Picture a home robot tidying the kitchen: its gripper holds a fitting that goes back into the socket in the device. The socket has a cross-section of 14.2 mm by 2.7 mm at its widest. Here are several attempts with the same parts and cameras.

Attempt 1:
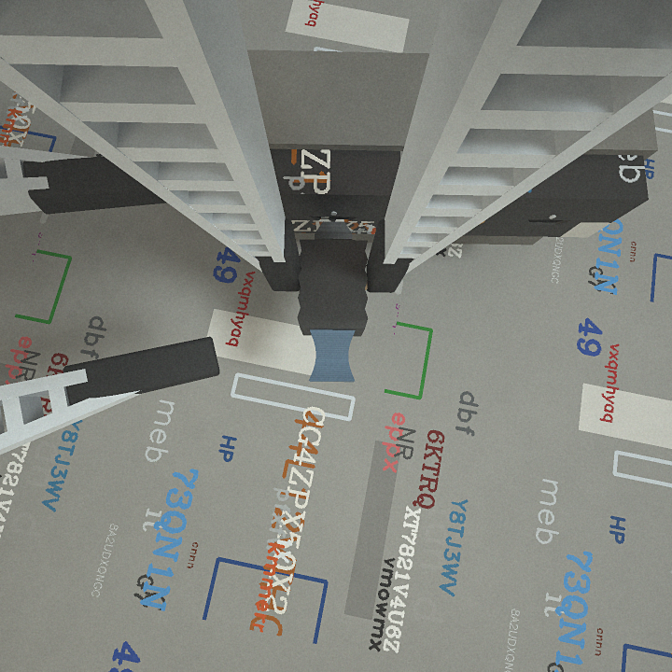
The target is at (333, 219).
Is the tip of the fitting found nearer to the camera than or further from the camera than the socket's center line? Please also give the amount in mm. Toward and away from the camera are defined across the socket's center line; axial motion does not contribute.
0.0 mm
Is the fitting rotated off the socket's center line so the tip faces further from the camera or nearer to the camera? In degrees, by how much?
0°
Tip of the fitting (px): (333, 222)
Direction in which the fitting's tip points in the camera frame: [0.01, -0.99, 0.15]

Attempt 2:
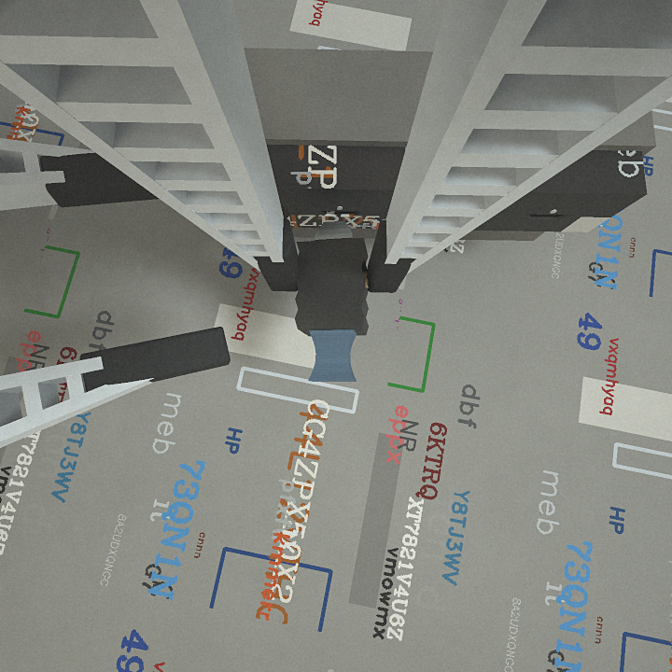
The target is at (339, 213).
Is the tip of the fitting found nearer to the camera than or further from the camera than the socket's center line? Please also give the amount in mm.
2.6 mm nearer
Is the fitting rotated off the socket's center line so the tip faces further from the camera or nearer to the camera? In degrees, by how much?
0°
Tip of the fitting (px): (334, 222)
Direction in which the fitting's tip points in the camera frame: [0.01, -0.99, 0.15]

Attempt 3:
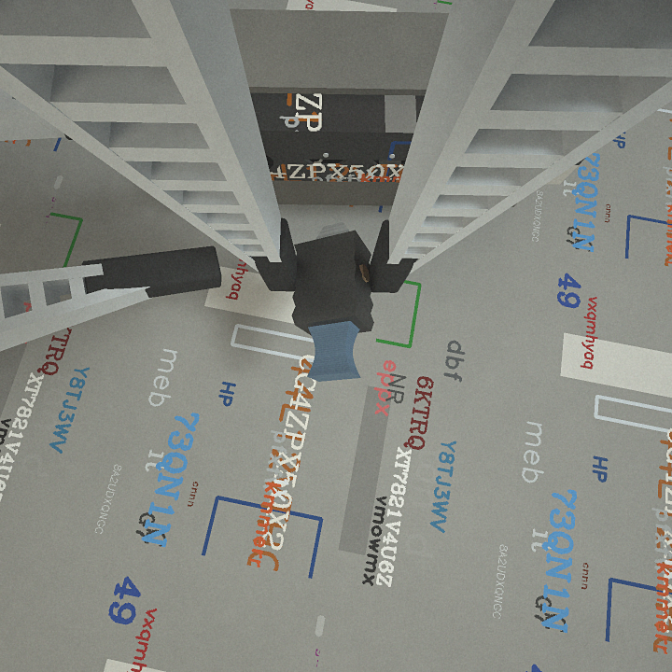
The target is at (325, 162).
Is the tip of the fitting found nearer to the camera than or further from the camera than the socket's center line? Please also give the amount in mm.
5.2 mm nearer
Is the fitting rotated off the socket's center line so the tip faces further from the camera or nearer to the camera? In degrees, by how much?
7° further
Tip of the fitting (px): (333, 225)
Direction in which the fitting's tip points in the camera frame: [0.00, -0.95, 0.31]

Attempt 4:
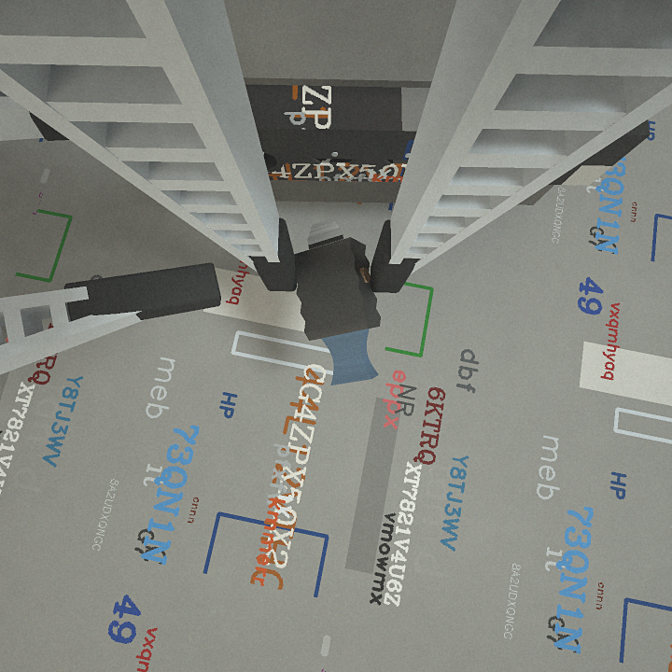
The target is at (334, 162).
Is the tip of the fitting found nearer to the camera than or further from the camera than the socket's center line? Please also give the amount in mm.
0.6 mm further
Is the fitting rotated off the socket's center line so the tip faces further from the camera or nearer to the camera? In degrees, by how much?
8° nearer
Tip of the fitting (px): (322, 221)
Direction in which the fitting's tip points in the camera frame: [-0.20, -0.98, 0.01]

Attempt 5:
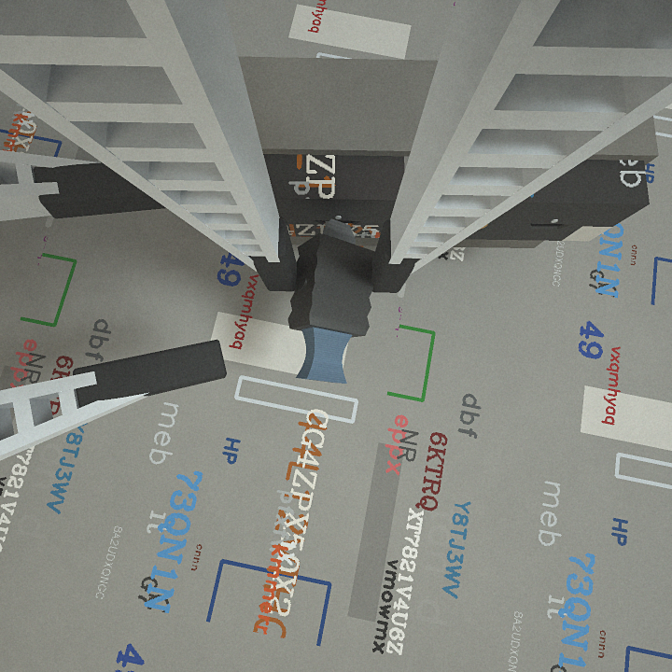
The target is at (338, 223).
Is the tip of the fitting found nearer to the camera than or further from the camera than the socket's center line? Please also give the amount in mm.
1.9 mm nearer
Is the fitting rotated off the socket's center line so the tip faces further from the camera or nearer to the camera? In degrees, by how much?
1° nearer
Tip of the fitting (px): (339, 222)
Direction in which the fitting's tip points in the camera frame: [0.11, -0.98, 0.14]

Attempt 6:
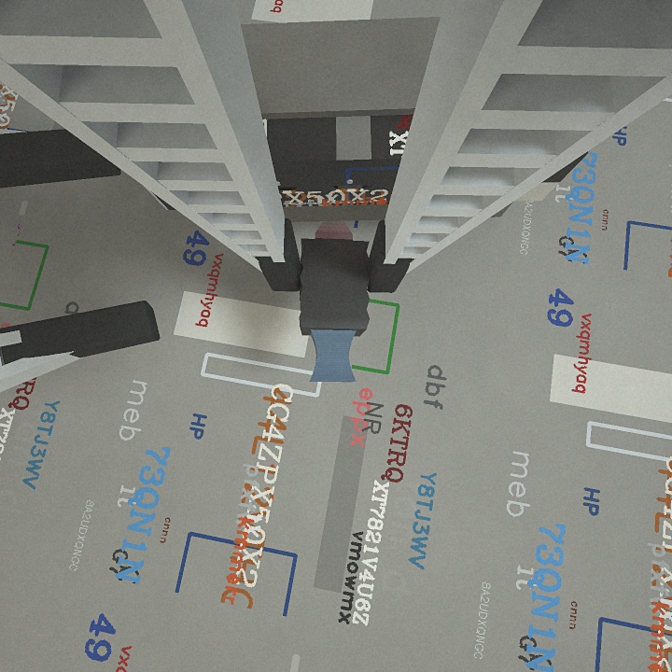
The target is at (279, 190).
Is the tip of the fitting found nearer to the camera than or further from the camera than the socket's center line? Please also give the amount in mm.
1.8 mm nearer
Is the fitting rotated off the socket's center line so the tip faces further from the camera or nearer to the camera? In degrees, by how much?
0°
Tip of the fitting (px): (333, 222)
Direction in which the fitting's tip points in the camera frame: [0.01, -0.99, 0.15]

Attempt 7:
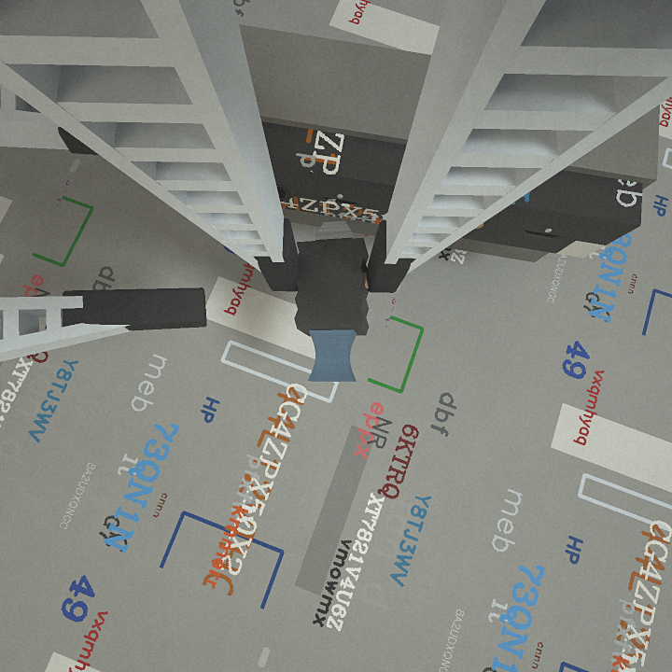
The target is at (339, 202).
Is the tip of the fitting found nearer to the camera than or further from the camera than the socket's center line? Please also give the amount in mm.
5.2 mm nearer
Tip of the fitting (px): (334, 222)
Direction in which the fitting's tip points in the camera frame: [0.01, -0.99, 0.15]

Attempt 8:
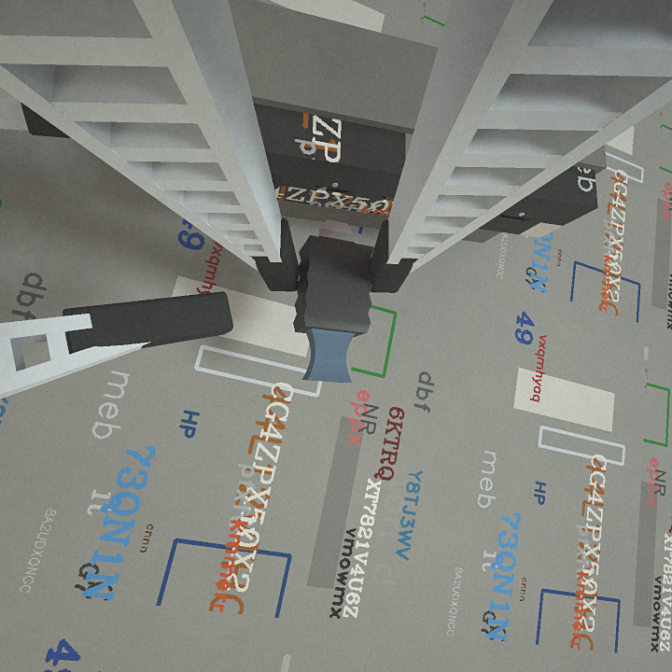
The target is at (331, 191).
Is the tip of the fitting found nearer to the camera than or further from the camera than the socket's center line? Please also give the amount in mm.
0.3 mm nearer
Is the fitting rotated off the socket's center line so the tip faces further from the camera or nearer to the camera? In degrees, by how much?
1° nearer
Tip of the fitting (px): (337, 222)
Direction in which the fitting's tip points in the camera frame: [0.06, -0.99, 0.14]
